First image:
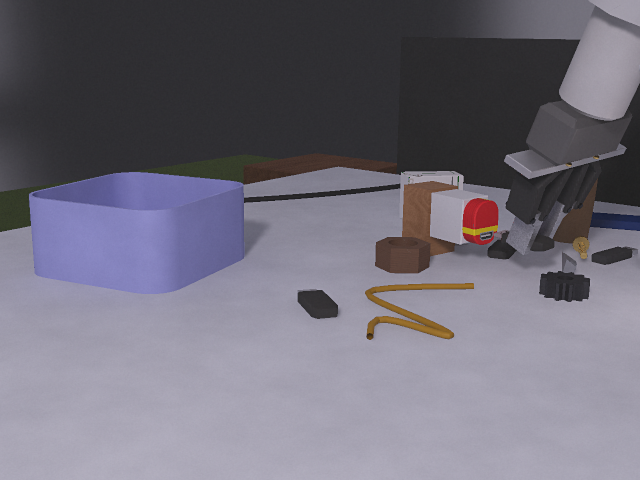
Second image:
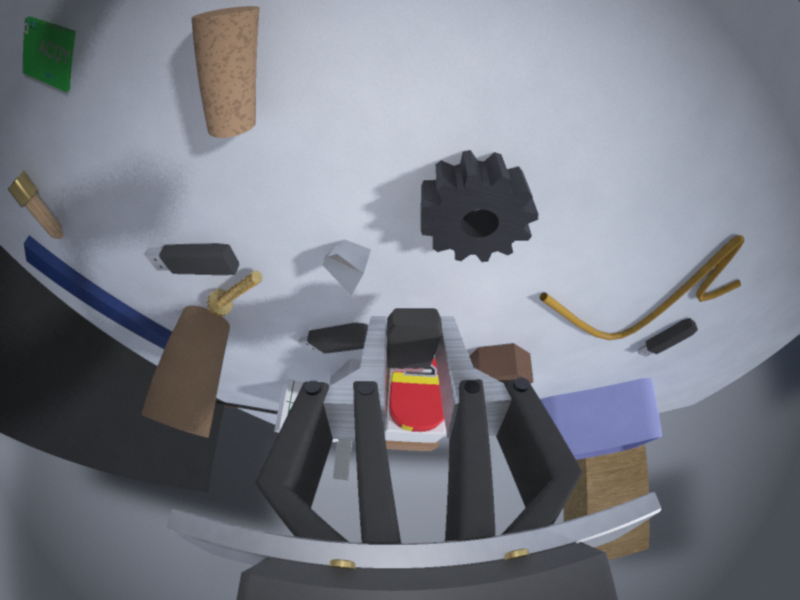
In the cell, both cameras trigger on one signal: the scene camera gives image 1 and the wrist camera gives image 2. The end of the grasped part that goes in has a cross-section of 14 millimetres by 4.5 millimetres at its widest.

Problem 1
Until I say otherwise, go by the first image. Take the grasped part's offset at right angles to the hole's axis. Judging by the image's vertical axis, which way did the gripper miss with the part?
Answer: Up

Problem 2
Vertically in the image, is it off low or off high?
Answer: High

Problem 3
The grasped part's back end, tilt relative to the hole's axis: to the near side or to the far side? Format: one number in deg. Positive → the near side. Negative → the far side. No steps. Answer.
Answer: -1

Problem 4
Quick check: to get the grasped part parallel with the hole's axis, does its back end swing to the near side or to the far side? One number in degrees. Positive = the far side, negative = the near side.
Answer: -1

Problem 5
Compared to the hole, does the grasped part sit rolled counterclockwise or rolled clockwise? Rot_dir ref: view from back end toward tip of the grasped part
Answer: counterclockwise

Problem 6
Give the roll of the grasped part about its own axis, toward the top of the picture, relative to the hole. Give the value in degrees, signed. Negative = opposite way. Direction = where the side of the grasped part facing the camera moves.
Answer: -4

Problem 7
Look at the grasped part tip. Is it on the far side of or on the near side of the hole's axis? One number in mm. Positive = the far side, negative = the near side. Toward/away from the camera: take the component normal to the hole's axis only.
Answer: 6

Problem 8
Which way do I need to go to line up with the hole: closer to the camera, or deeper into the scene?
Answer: Closer to the camera.

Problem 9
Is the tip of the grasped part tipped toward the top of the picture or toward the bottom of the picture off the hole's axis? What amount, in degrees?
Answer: 0°
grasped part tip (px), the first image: x=499, y=233
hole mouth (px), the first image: x=486, y=235
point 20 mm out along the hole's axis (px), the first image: x=505, y=240
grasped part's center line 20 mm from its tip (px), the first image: x=519, y=238
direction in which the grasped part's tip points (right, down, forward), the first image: [-0.62, -0.20, 0.76]
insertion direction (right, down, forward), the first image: [-0.61, -0.20, 0.77]
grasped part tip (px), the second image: x=407, y=367
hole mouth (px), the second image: x=420, y=369
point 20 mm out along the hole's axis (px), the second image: x=425, y=353
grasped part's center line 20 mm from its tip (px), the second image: x=410, y=350
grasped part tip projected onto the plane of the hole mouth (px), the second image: x=406, y=372
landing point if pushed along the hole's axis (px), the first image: x=492, y=232

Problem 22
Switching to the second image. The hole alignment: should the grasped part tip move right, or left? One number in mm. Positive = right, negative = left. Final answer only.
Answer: 6
